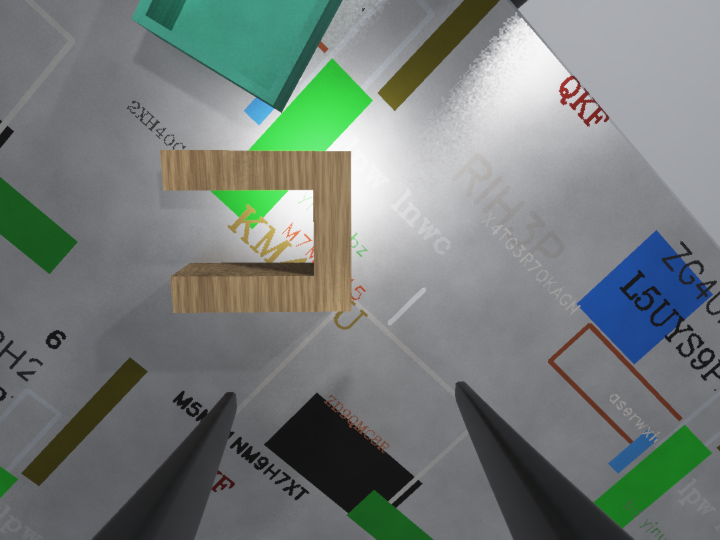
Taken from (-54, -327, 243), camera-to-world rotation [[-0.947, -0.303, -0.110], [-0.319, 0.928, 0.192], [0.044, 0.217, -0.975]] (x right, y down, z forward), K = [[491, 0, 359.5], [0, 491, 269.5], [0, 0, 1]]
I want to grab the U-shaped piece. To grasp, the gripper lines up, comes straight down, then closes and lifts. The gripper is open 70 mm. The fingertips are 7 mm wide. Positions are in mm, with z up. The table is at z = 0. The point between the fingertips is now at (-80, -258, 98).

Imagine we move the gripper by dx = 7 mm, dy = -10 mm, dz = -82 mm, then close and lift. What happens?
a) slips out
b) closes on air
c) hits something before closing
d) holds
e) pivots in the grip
c
